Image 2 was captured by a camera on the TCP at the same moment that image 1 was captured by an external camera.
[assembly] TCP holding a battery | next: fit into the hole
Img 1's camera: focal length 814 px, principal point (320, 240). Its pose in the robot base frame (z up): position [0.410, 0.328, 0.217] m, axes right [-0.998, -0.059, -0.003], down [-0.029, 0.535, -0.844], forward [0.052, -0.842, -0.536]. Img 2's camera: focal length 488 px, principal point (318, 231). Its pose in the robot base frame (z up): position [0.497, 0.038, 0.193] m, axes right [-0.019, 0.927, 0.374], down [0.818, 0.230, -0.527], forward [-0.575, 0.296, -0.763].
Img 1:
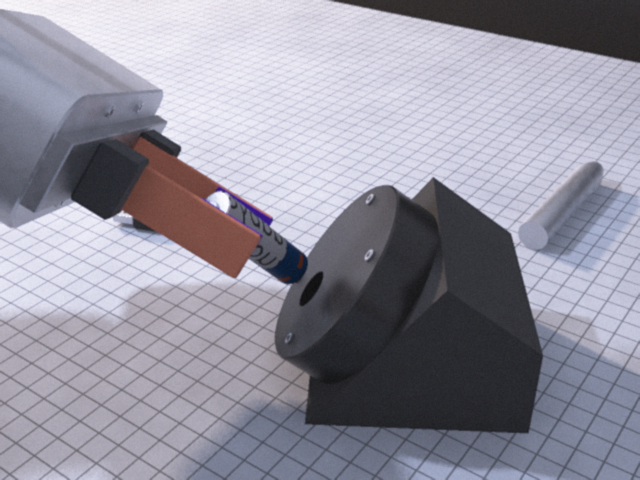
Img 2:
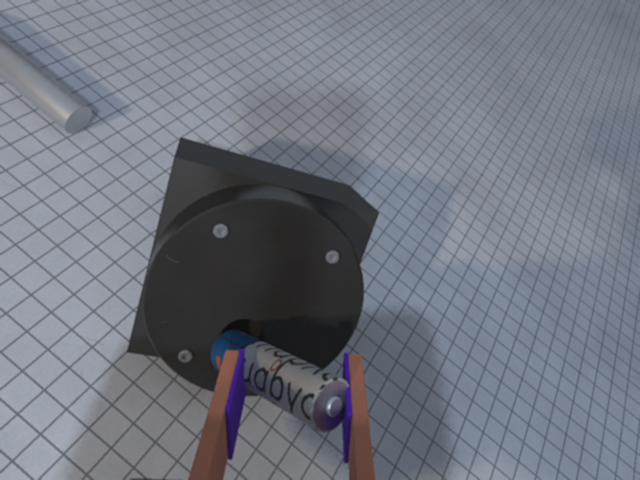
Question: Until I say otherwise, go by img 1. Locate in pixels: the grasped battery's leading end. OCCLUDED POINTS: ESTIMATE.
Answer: (293, 268)

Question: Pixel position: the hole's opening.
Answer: (311, 288)

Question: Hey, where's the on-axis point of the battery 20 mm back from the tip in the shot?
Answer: (263, 246)

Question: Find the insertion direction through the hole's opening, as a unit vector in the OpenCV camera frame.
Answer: [0.80, 0.53, 0.28]

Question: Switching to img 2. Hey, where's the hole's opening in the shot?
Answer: (242, 338)

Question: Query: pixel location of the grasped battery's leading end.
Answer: (229, 350)

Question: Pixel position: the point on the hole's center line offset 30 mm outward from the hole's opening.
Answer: (249, 392)

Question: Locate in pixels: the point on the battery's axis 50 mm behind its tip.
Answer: (332, 405)

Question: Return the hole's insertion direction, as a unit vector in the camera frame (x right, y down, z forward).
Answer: [-0.21, -0.34, 0.92]

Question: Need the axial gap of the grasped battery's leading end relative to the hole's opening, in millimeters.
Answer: 9.4 mm

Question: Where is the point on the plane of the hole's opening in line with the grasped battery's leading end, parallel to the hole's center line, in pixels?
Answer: (228, 335)

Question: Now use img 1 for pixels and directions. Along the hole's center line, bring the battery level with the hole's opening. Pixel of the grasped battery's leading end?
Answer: (312, 280)

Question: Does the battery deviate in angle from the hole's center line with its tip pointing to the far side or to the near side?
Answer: far side

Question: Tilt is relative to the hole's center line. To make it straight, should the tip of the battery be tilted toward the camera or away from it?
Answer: The tip should be tilted 31° toward the camera.

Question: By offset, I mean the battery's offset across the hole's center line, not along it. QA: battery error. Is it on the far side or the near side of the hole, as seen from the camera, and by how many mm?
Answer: Far side, 4.3 mm

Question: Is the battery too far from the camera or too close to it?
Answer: Too far from the camera, by 4.3 mm.

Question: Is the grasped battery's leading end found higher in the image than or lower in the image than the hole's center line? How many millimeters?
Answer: higher, 2.9 mm

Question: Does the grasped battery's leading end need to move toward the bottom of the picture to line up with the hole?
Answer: yes
